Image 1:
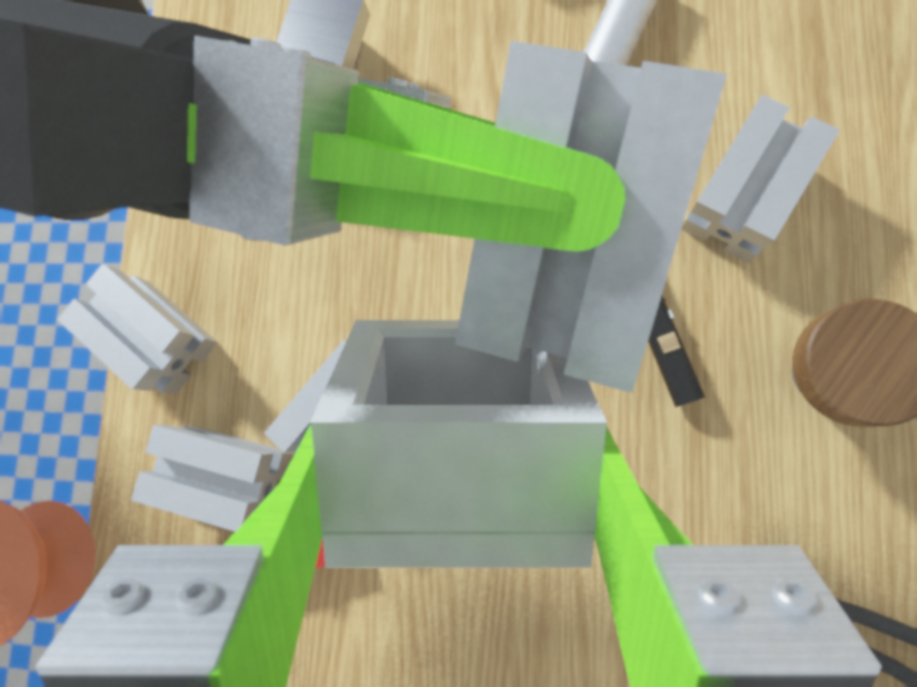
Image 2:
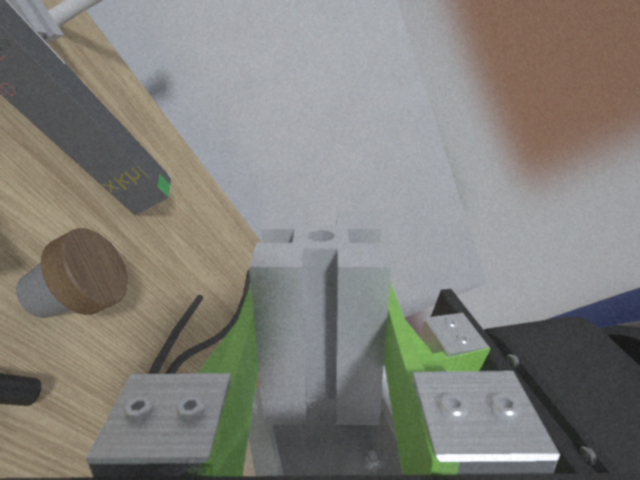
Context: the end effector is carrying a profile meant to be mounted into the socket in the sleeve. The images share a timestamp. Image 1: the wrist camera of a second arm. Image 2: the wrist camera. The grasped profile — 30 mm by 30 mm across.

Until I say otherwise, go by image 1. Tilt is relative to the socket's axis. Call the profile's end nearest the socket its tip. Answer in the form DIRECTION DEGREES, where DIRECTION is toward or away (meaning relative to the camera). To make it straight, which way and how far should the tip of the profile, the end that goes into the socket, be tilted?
away 3.3
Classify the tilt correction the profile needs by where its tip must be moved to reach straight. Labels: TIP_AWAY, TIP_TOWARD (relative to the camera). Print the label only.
TIP_AWAY
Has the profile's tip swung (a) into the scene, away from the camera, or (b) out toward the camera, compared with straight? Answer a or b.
b
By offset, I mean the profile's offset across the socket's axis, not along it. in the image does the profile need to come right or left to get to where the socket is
left
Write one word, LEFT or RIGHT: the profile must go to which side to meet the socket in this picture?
LEFT
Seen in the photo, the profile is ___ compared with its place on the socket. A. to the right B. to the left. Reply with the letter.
A
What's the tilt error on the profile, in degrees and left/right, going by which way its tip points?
9.7° left
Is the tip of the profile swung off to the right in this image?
No.
